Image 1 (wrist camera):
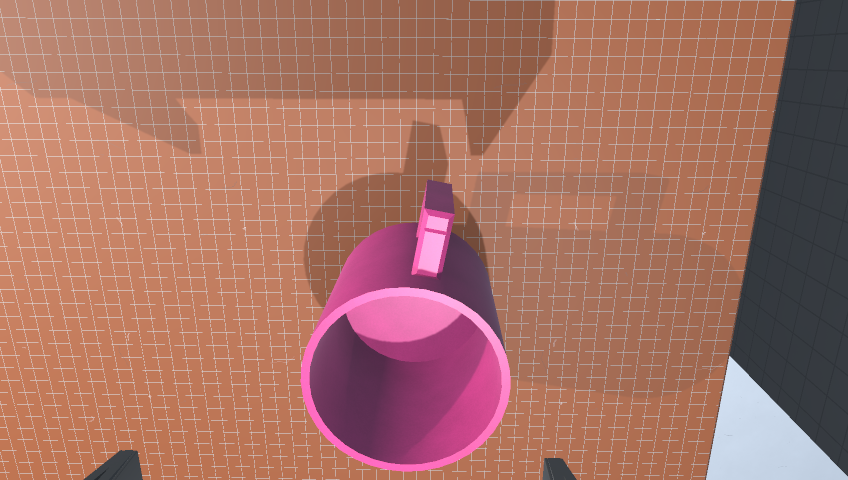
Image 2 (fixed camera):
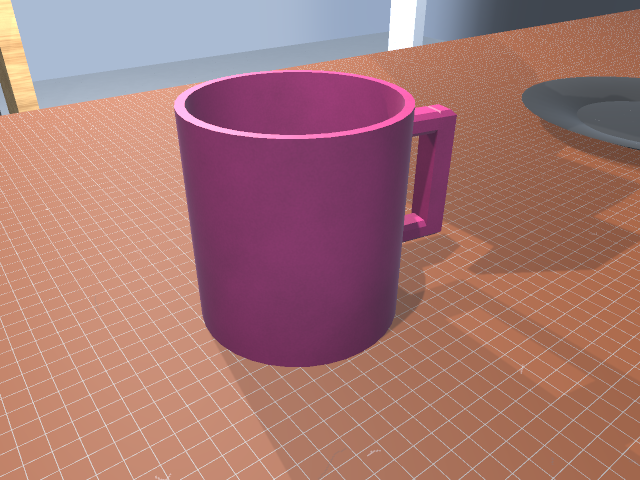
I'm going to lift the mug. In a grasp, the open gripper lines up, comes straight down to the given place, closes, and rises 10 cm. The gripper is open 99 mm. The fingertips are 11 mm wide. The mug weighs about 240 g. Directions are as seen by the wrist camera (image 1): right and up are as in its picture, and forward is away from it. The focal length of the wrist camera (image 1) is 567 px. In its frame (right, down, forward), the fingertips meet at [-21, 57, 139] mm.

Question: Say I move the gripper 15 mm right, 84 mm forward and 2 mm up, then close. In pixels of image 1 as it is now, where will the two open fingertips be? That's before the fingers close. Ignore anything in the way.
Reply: [284, 378] and [535, 382]

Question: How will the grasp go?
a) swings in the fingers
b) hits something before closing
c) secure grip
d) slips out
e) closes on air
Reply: e

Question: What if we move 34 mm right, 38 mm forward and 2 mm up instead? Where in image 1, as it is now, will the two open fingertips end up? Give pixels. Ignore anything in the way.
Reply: [308, 412] and [625, 417]

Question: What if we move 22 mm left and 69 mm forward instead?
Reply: [174, 394] and [443, 398]
